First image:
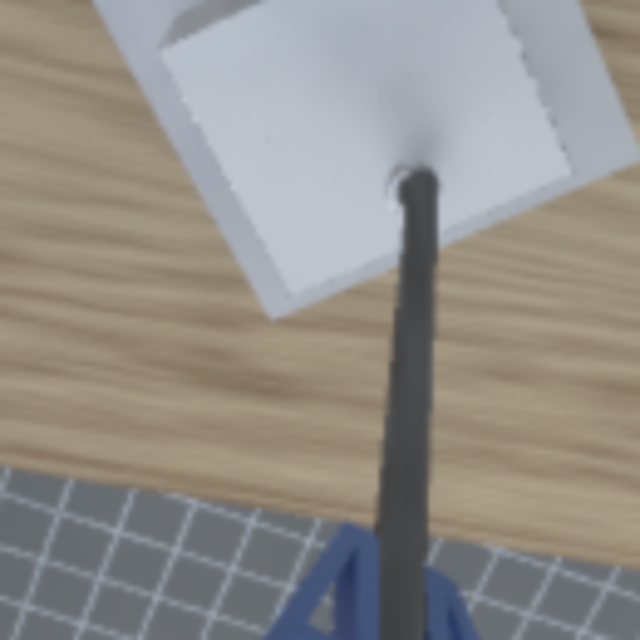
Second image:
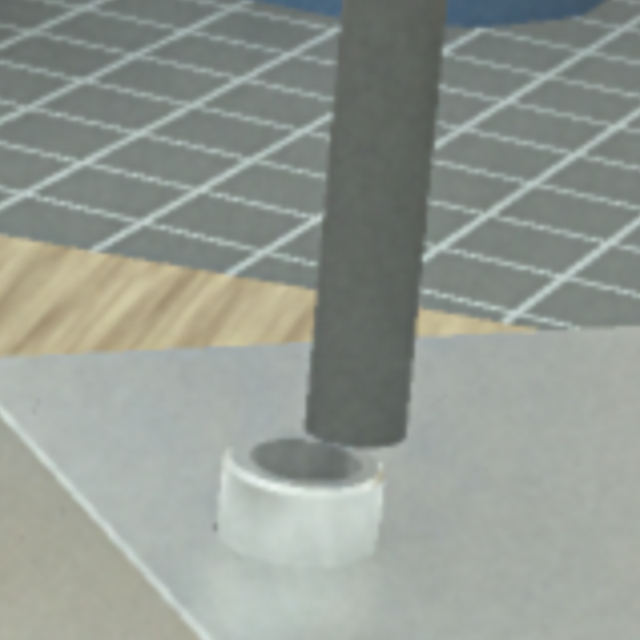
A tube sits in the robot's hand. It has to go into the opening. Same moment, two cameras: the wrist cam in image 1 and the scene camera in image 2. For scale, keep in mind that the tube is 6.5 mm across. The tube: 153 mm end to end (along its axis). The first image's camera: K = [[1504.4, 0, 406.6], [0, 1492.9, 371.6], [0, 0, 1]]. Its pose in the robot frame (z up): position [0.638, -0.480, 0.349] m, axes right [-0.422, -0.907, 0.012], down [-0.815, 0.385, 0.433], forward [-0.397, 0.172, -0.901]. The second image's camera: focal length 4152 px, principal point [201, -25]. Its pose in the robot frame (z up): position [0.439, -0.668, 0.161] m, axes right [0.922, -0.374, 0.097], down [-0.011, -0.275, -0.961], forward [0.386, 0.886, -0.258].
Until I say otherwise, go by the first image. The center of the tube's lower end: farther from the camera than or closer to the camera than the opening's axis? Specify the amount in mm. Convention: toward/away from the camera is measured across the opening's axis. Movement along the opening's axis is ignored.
closer, 2.8 mm
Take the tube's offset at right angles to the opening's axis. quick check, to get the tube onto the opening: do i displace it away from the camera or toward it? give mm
away from the camera, 2.8 mm
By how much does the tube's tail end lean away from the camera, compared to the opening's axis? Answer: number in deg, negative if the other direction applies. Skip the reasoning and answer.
1
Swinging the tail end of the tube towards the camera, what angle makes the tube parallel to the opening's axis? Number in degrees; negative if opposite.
1
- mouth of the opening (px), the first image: [413, 192]
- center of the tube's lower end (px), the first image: [423, 183]
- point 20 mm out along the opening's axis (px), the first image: [414, 227]
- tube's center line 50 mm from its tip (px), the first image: [416, 283]
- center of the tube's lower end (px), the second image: [355, 431]
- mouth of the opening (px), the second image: [304, 460]
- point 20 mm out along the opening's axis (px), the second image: [337, 164]
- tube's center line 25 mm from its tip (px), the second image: [390, 50]
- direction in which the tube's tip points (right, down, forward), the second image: [-0.08, 0.97, 0.22]
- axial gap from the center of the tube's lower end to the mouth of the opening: 3.1 mm
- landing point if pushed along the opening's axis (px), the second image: [350, 476]
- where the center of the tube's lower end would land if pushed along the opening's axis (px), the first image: [422, 178]
